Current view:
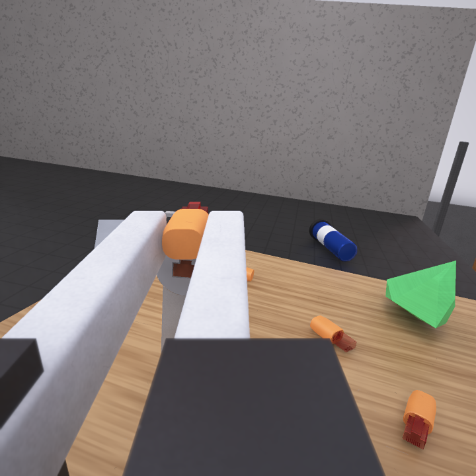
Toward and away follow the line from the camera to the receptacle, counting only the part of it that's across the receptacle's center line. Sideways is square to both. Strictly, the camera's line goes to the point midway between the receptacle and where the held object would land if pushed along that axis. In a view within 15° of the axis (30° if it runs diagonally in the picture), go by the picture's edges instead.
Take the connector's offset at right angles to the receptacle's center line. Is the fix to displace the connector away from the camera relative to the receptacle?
Yes
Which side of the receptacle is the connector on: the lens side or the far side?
the lens side
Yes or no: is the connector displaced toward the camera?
Yes
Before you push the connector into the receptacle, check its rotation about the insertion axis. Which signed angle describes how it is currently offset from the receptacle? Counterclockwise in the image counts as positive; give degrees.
+6°
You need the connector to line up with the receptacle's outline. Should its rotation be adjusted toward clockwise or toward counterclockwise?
It should be adjusted toward clockwise.
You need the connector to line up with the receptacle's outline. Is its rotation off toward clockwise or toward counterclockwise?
It's off toward counterclockwise.
